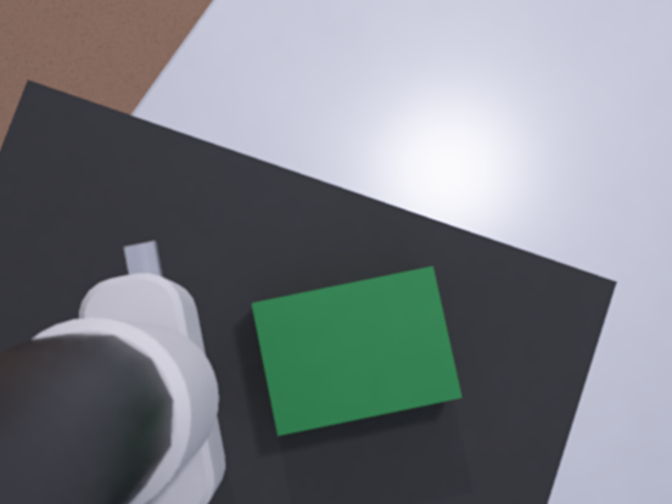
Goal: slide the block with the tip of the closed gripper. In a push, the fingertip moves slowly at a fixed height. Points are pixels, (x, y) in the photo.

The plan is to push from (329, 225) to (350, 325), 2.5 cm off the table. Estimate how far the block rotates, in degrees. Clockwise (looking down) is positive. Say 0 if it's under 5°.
0
